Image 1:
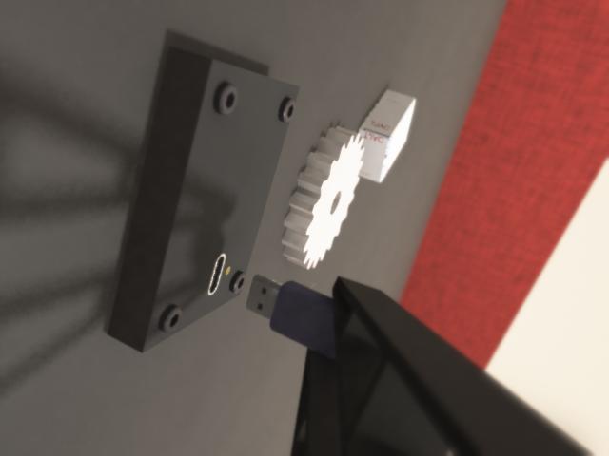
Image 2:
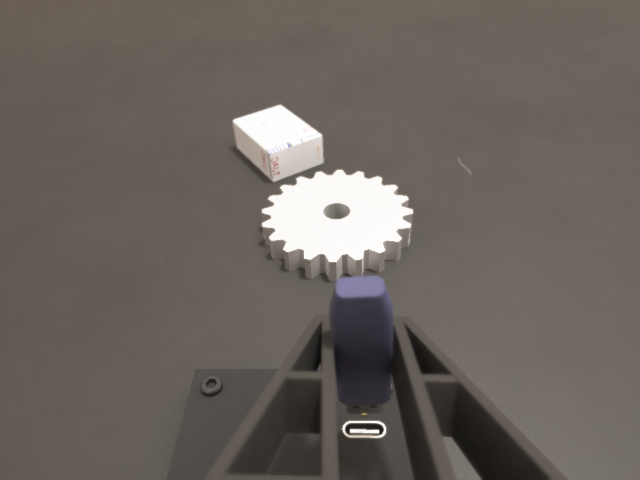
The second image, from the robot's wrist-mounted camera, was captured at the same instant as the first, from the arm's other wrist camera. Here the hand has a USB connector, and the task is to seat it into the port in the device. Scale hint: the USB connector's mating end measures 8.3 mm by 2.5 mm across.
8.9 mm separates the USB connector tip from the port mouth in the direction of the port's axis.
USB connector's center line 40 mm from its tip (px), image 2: x=360, y=290

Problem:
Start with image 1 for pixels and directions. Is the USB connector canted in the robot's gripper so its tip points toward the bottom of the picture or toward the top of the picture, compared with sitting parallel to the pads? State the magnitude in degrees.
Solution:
down, 6 degrees

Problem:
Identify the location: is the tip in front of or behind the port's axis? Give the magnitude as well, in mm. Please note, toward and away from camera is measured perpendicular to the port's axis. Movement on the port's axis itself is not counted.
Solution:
in front, 0.2 mm
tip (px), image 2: x=364, y=408
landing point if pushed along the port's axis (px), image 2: x=364, y=430
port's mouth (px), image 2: x=364, y=429
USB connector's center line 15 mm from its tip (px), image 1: x=314, y=320
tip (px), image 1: x=251, y=291
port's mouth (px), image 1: x=216, y=274
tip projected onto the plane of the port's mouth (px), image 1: x=216, y=274

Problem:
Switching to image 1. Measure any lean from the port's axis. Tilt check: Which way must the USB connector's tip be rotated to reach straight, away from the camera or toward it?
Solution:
The tip must be rotated 5° toward the camera.
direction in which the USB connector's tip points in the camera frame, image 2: [0.08, 0.71, 0.70]
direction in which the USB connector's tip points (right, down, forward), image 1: [-0.87, -0.34, 0.35]
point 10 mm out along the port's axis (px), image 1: x=256, y=292

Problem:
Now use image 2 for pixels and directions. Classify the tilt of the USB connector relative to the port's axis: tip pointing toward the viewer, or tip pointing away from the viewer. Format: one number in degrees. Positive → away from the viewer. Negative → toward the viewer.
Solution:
5

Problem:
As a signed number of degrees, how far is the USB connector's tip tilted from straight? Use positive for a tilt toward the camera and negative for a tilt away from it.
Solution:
-5°

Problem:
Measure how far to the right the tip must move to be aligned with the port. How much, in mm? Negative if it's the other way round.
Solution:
0.0

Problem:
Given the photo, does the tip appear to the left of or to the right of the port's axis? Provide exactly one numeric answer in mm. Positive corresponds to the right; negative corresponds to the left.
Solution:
0.0
